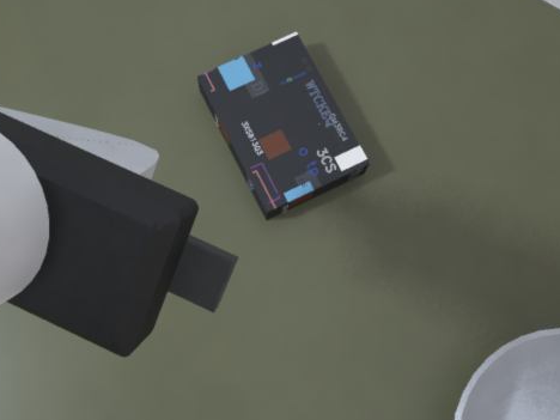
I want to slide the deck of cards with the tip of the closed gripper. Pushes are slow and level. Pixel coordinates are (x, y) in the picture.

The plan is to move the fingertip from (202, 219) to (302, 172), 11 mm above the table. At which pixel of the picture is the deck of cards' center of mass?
(281, 125)

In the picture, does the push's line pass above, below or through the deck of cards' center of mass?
Below it

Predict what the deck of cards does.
It slides, and turns counterclockwise by about 30° (seen from above).
